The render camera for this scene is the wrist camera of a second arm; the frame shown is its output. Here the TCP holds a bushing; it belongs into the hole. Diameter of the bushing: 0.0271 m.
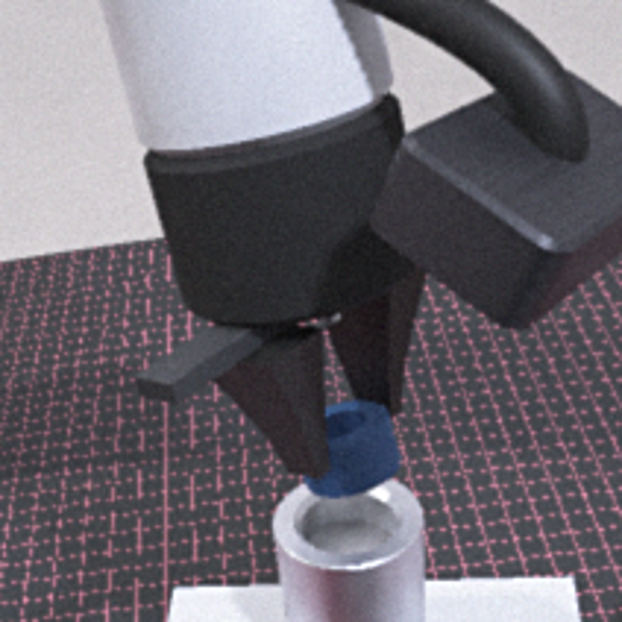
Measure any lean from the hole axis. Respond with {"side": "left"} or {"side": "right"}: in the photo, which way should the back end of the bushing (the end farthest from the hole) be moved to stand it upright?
{"side": "right"}
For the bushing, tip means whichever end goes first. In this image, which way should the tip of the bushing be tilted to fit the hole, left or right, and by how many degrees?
Left, 11 degrees
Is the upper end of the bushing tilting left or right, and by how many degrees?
Left, 11 degrees
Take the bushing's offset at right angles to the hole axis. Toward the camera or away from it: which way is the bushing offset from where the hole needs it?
Toward
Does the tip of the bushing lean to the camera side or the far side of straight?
It leans to the camera side, by 8°.
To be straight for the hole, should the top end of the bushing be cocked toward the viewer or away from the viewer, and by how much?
Toward the viewer, 8°
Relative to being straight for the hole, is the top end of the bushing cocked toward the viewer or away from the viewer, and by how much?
Away from the viewer, 8°
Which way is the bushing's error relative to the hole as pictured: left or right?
Right
